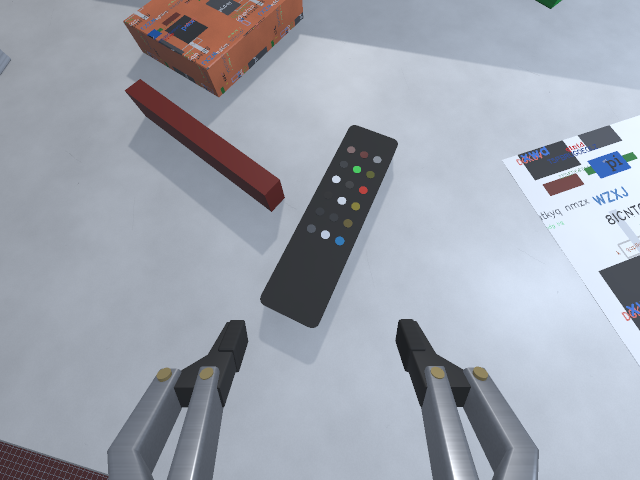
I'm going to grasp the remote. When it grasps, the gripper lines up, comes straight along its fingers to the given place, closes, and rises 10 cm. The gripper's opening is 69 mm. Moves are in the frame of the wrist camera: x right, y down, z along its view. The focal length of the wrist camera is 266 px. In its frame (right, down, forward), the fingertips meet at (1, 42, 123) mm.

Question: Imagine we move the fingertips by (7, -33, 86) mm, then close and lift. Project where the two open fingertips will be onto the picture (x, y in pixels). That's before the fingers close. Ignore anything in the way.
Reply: (285, 251) and (373, 251)

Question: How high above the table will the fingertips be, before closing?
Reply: 10 mm

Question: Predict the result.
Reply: A finger hits the remote on the way in.

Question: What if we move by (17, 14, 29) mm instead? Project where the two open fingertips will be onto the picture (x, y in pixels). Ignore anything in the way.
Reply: (290, 338) and (411, 337)

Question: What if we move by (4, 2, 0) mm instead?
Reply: (256, 334) and (405, 333)

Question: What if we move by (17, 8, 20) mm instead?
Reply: (289, 332) and (418, 332)
